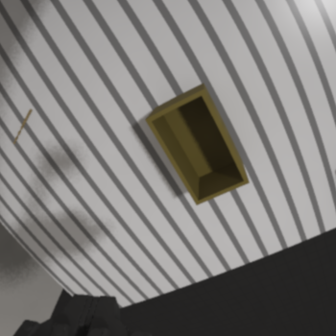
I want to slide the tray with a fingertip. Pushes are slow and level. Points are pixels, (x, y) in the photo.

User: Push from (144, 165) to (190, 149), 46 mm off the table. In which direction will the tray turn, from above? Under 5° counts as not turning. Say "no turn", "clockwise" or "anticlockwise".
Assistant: no turn
